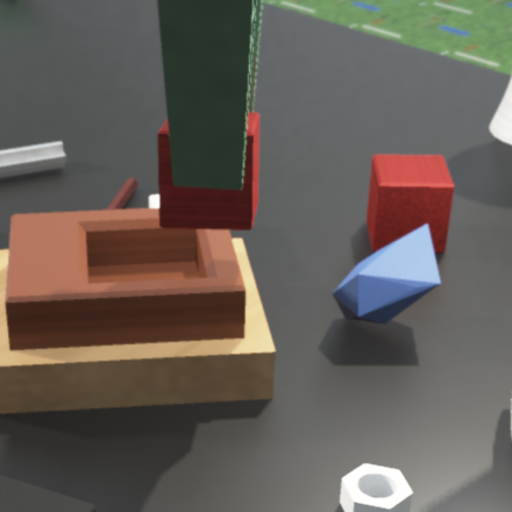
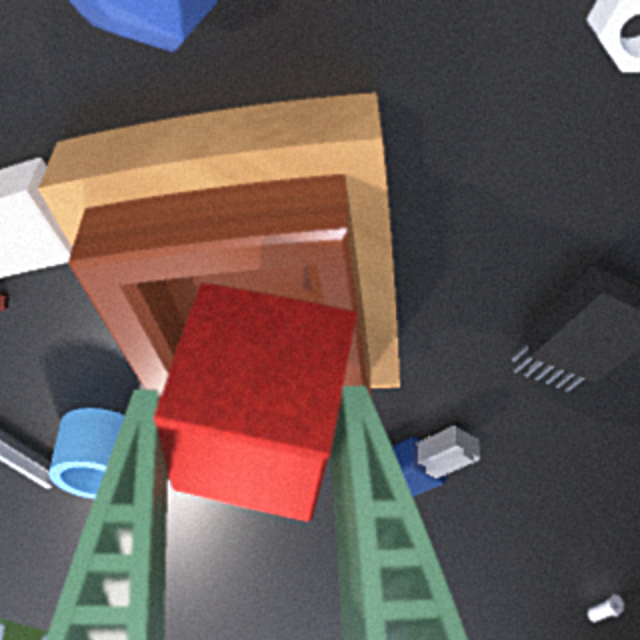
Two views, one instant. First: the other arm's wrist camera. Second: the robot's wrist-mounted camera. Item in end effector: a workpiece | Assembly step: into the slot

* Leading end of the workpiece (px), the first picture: (210, 216)
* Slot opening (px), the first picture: (144, 248)
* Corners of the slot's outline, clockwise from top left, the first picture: (85, 224), (195, 219), (208, 273), (87, 279)
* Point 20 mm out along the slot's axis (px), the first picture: (142, 175)
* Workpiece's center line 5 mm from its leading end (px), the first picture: (210, 196)
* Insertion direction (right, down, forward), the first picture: [0.02, 0.84, 0.54]
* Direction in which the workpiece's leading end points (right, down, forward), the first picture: [0.02, 0.92, 0.39]
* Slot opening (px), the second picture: (237, 336)
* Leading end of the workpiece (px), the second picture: (276, 338)
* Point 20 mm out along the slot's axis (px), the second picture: (227, 432)
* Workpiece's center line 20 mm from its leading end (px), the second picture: (244, 458)
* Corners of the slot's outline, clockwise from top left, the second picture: (134, 291), (306, 274), (328, 377), (183, 385)
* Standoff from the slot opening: 13.3 mm
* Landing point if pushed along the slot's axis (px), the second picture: (280, 273)
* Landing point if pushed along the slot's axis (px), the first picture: (209, 265)
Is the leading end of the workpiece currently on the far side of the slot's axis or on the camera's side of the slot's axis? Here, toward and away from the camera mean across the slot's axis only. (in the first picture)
Camera's side
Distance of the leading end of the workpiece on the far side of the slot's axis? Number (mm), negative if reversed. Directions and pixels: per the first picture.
-9.1
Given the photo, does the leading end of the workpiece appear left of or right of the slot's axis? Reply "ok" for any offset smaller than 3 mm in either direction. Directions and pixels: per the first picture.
Right
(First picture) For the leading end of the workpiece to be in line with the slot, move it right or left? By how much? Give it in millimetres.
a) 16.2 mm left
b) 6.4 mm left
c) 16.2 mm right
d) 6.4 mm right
a
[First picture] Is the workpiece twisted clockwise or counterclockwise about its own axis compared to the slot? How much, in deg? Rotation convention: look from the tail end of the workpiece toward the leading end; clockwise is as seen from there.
Clockwise, 12 deg
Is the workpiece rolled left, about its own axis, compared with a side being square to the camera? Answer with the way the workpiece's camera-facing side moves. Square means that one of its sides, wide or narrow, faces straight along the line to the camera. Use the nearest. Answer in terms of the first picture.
Yes
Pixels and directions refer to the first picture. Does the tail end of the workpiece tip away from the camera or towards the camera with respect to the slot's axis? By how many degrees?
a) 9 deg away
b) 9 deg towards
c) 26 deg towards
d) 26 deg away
a
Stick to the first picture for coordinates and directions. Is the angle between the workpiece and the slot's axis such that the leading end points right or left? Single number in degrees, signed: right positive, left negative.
0
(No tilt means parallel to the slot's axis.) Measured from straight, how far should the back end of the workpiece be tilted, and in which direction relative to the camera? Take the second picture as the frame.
2°, toward the camera
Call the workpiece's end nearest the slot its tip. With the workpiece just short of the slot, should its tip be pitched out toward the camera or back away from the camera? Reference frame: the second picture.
Back away from the camera
